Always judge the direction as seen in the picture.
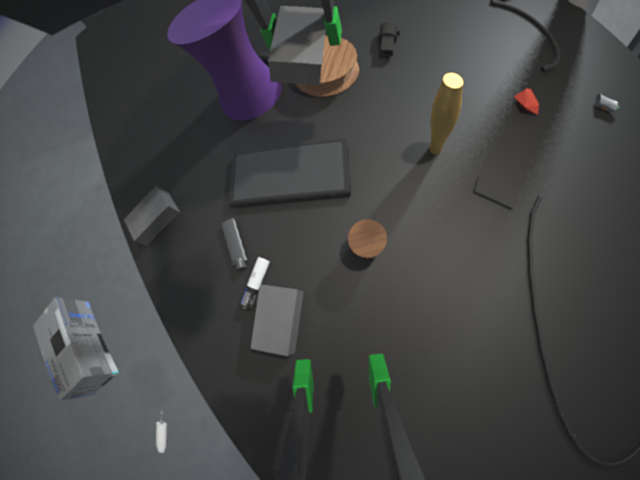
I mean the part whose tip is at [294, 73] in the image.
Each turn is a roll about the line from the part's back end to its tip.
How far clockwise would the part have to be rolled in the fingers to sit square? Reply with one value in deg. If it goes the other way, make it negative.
-14
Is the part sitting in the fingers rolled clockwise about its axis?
yes
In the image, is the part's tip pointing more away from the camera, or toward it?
toward
